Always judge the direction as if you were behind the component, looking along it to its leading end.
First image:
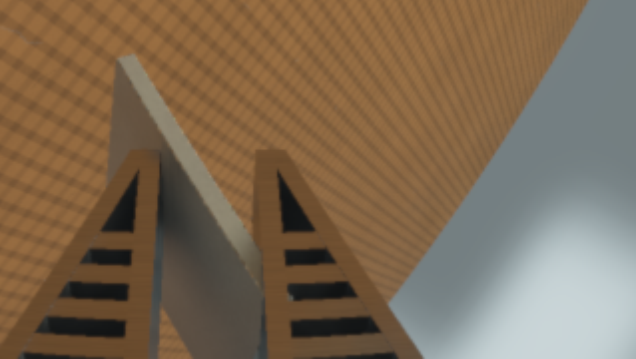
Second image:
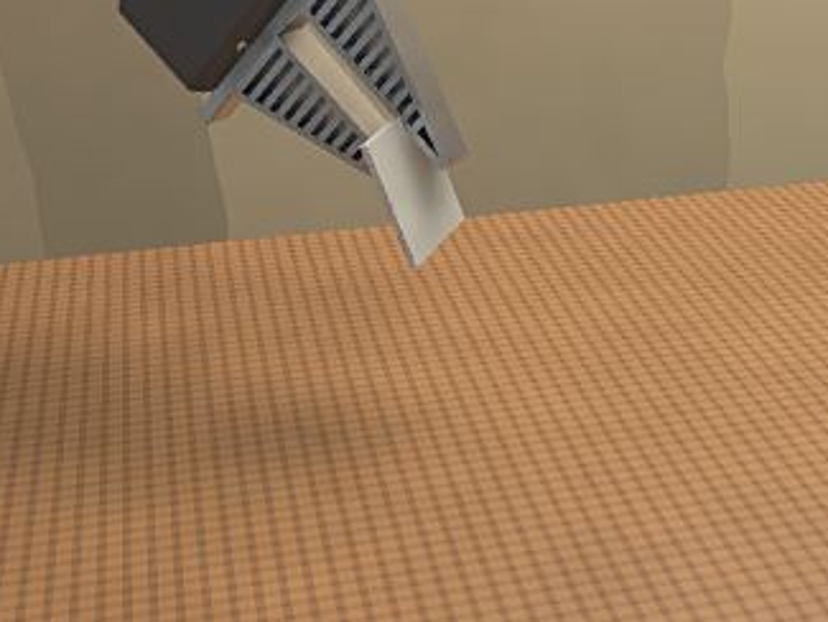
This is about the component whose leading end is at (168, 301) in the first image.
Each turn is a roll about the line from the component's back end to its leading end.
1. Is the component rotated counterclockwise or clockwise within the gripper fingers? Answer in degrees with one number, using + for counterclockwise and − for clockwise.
29
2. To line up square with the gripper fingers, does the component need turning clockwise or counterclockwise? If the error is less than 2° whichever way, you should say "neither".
clockwise
